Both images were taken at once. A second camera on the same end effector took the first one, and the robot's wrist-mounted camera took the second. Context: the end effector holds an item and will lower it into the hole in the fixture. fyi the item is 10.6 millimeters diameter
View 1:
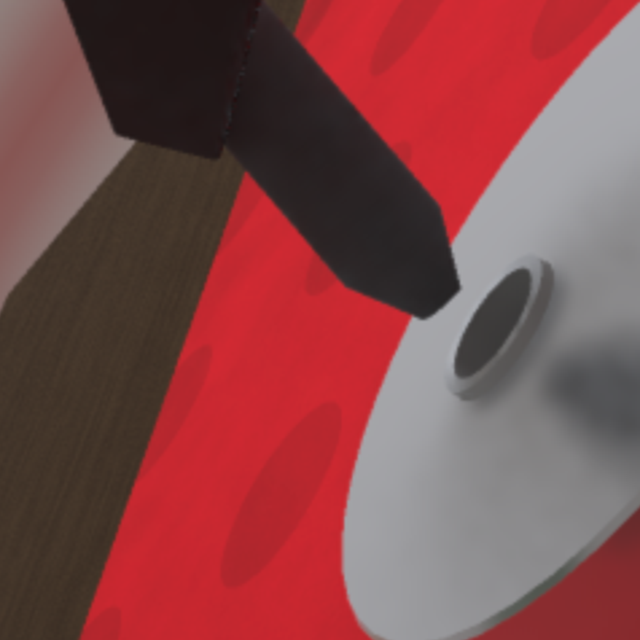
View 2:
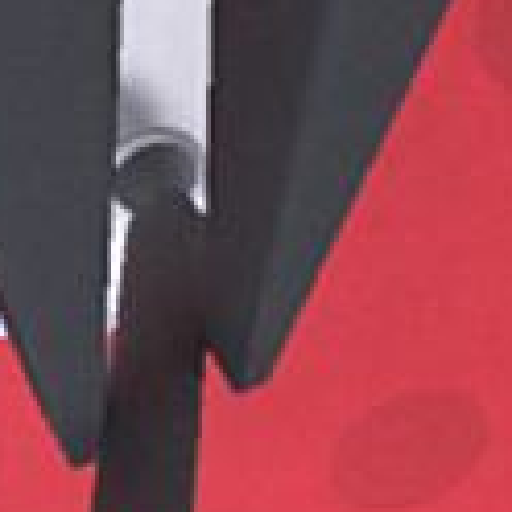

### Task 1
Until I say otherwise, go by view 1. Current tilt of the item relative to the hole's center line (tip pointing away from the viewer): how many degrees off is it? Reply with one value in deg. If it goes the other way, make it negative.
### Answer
-9.2
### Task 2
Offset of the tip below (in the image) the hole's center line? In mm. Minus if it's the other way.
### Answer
+1.0
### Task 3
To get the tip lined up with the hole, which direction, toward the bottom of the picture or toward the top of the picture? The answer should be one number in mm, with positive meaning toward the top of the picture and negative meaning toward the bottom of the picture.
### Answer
+1.0
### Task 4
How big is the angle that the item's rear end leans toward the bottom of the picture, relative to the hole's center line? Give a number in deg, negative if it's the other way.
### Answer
-16.2
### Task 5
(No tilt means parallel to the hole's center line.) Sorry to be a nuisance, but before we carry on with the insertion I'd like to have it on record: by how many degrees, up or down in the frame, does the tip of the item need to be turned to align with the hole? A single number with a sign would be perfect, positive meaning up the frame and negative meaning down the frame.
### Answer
+16.2°
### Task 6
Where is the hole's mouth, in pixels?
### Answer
(492, 322)
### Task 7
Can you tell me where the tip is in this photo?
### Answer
(441, 303)
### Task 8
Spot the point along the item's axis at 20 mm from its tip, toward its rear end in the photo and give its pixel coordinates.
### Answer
(286, 122)
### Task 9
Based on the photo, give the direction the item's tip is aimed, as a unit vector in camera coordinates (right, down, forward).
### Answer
[0.65, 0.76, -0.04]
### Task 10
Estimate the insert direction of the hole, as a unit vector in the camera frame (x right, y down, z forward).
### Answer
[0.82, 0.55, 0.13]
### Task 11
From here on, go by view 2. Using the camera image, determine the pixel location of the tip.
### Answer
(173, 200)
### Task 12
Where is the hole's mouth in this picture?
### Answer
(155, 180)
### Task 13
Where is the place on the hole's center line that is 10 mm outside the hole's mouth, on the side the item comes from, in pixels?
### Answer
(176, 229)
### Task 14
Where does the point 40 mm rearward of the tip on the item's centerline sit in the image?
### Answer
(148, 451)
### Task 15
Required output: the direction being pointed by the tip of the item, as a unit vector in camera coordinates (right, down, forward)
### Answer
[0.08, -0.72, 0.69]
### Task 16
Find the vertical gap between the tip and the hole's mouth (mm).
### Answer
4.7 mm
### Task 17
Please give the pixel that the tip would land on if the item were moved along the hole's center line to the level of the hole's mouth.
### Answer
(163, 178)
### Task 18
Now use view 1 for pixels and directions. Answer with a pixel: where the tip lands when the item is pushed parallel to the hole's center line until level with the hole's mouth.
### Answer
(487, 333)
